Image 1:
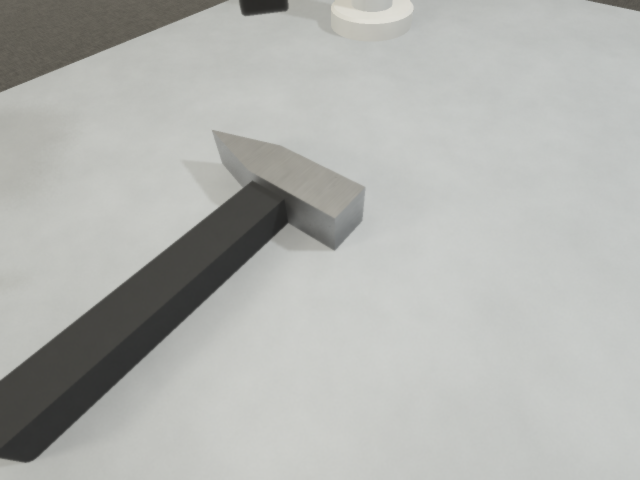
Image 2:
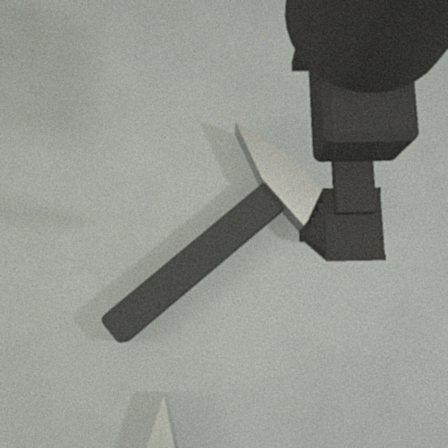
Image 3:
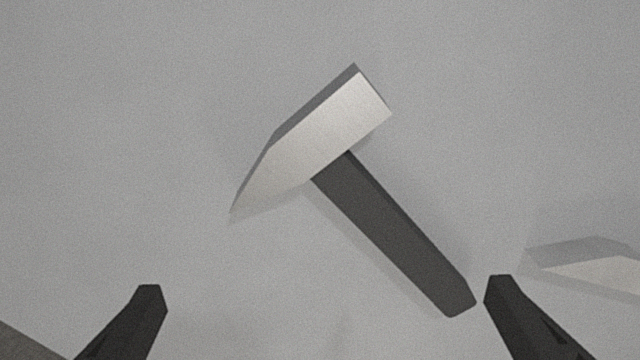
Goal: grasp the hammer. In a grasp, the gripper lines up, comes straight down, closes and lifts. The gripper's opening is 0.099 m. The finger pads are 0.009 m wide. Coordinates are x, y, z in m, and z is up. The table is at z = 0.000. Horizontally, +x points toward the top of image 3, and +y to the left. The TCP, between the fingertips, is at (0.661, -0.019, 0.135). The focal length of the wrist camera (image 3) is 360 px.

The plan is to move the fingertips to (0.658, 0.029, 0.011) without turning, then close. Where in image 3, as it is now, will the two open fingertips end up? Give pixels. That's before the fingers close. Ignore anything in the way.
(161, 149) and (322, 144)

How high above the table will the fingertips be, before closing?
0.011 m

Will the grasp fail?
Yes

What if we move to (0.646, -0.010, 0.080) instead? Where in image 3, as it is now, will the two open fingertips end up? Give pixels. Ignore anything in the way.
(196, 231) and (410, 225)

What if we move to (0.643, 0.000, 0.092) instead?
(165, 255) and (392, 248)

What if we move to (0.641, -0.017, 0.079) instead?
(212, 239) and (421, 233)

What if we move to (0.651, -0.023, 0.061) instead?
(231, 201) and (428, 195)

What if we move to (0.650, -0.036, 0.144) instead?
(215, 347) and (546, 338)

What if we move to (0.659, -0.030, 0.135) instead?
(202, 301) and (519, 292)
